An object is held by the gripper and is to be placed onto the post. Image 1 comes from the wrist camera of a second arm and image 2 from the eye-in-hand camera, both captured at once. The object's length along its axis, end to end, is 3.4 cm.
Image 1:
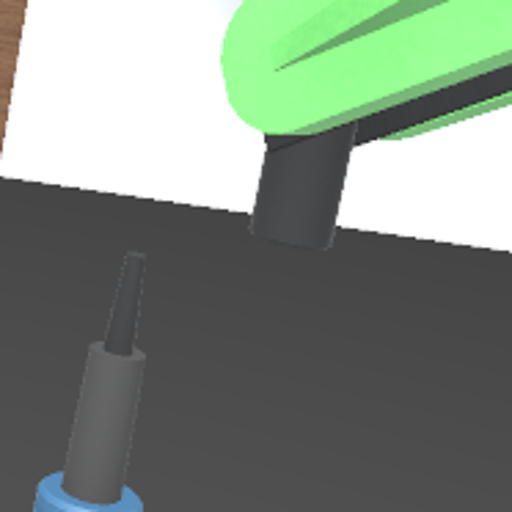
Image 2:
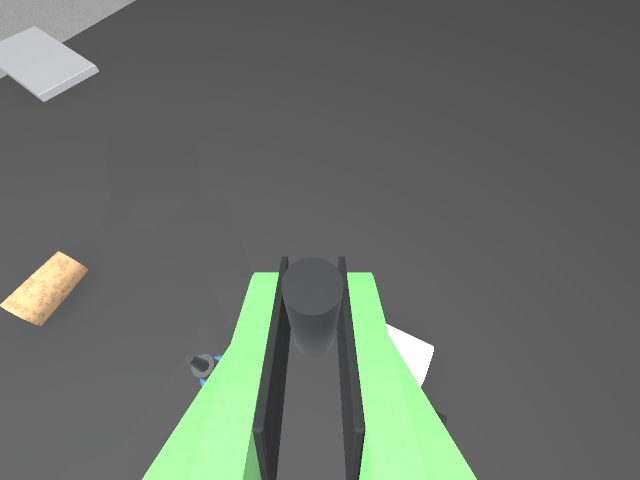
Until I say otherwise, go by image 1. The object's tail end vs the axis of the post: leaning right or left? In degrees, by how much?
0 deg

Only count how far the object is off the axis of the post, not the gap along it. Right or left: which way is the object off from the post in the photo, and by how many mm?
Right, 16.6 mm

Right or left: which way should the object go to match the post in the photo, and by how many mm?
Left, 16.6 mm

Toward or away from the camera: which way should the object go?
Toward the camera

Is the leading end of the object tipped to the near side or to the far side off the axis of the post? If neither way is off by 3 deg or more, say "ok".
ok

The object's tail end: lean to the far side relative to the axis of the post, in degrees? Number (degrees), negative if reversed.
0
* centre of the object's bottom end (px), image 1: (289, 238)
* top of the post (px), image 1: (136, 254)
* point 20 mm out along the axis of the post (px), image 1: (170, 72)
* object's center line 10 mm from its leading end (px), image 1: (306, 159)
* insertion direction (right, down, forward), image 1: [-0.16, 0.97, 0.17]
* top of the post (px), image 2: (189, 358)
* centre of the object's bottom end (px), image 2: (314, 336)
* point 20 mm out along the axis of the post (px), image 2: (154, 338)
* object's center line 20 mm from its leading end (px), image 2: (313, 312)
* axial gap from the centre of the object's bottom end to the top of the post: 0.2 mm
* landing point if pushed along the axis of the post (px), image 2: (314, 337)
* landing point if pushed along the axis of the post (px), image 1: (289, 240)

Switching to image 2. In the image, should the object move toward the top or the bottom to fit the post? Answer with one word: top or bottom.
bottom

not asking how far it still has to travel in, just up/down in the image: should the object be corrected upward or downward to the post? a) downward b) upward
a
